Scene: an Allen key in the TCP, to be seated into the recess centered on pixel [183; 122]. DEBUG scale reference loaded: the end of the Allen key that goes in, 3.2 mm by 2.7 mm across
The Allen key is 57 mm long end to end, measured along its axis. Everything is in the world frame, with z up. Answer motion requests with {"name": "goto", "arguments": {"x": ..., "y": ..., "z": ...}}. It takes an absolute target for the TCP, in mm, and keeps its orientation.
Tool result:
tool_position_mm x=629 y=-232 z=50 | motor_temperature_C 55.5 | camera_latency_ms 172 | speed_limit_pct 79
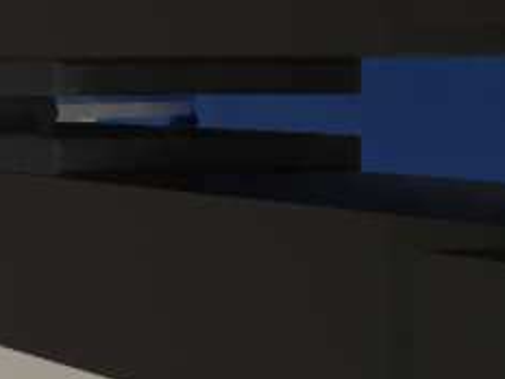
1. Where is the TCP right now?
x=629 y=-232 z=50
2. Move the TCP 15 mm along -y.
{"name": "goto", "arguments": {"x": 629, "y": -247, "z": 50}}
